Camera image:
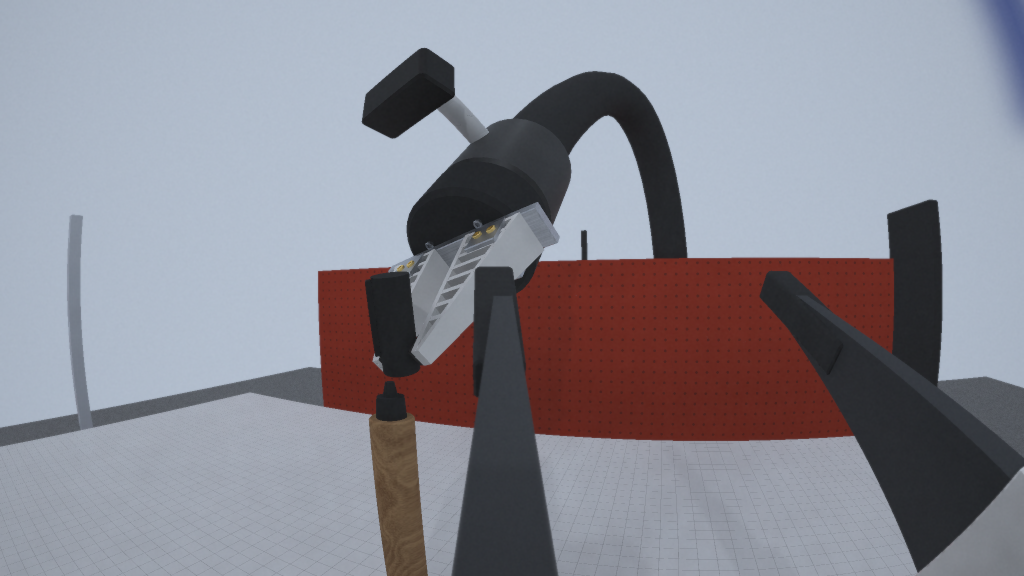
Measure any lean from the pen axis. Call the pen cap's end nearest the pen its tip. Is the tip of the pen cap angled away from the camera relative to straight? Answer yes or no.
yes
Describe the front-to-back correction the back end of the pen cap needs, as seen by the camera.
Leaning away from the camera
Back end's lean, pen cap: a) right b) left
b
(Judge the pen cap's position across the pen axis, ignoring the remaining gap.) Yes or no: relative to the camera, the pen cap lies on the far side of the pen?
Yes
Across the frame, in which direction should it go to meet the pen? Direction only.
left
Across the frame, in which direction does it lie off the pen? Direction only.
right
